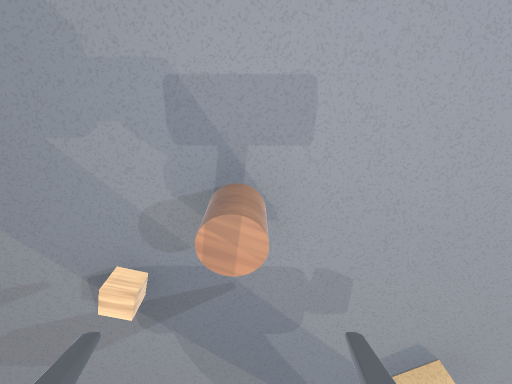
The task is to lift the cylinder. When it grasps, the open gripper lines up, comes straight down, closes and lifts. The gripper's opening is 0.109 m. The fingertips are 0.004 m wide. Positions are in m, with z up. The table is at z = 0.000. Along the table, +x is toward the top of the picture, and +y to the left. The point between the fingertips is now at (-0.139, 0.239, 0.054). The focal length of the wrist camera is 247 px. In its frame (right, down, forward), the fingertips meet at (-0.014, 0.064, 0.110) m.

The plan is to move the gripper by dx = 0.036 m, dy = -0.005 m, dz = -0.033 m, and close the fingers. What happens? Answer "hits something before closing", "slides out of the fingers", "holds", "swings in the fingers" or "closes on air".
holds
